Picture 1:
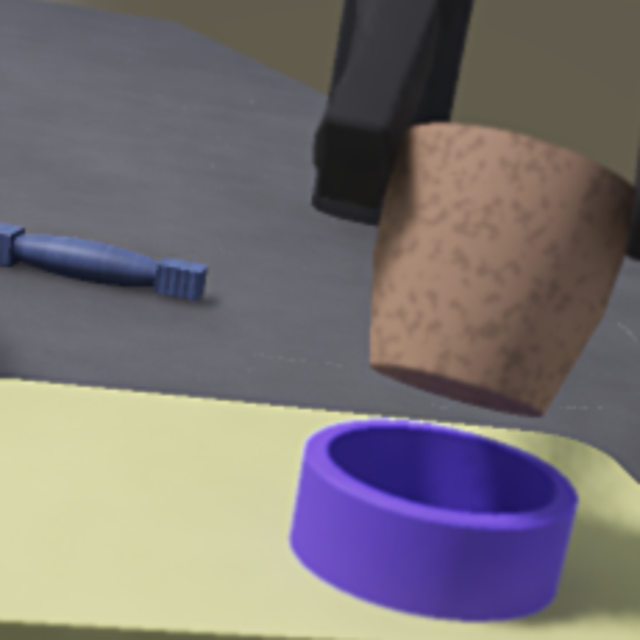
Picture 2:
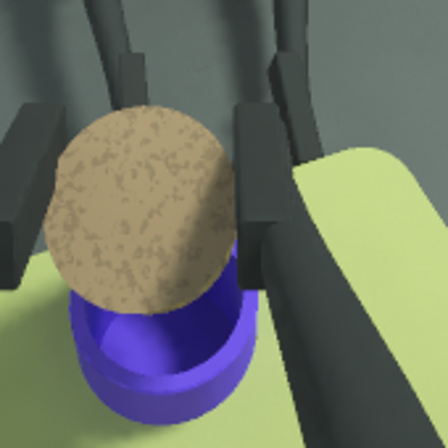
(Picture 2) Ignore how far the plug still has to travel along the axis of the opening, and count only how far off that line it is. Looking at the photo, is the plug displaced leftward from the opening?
No
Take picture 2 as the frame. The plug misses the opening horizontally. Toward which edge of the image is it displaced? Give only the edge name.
right
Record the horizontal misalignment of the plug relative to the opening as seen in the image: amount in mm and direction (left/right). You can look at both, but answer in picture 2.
1 mm right
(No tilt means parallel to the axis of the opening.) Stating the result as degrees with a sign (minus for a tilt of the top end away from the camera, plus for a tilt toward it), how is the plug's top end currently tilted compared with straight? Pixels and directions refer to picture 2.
+22°
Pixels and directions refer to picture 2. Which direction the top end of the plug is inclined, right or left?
It is inclined to the left.
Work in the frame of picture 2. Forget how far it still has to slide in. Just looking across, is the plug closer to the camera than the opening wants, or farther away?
farther away
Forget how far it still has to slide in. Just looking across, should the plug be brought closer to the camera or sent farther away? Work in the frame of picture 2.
closer
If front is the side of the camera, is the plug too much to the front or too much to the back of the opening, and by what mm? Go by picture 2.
Too much to the back, 5 mm.
